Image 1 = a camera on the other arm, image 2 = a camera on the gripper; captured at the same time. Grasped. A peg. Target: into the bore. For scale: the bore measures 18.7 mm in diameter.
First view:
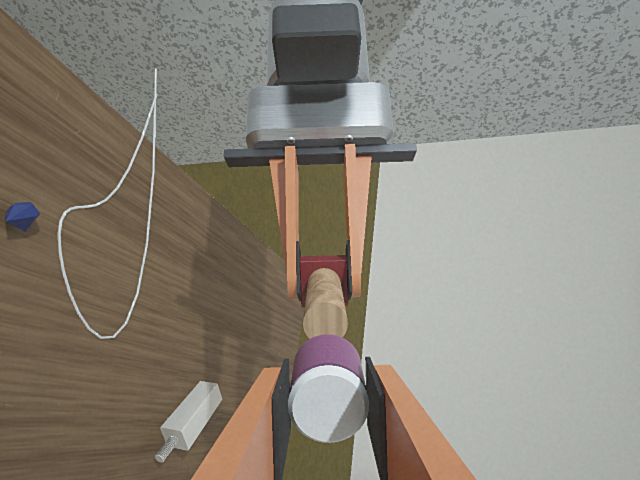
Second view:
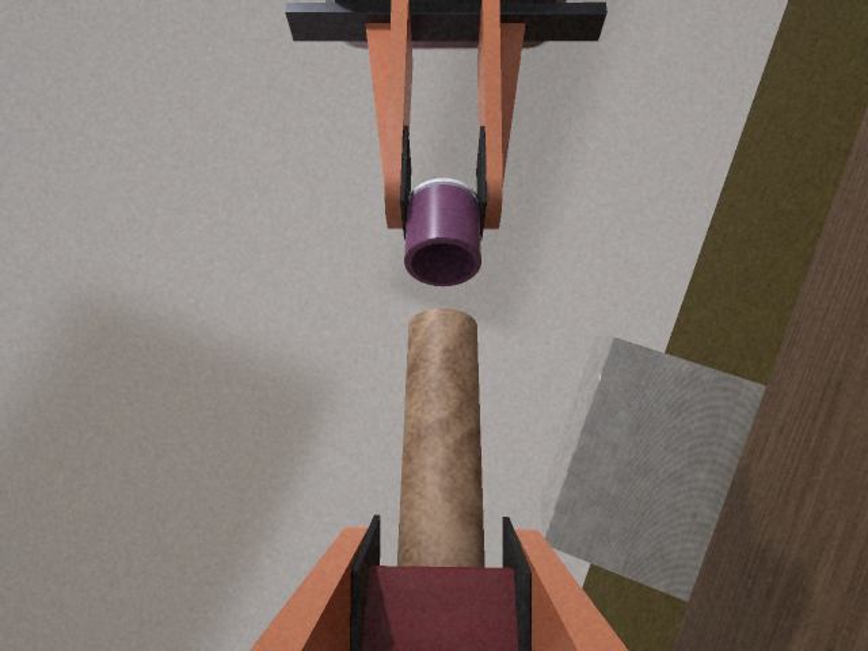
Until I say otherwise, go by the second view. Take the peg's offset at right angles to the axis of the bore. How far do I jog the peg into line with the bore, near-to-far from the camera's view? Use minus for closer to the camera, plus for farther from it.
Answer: +5.2 mm
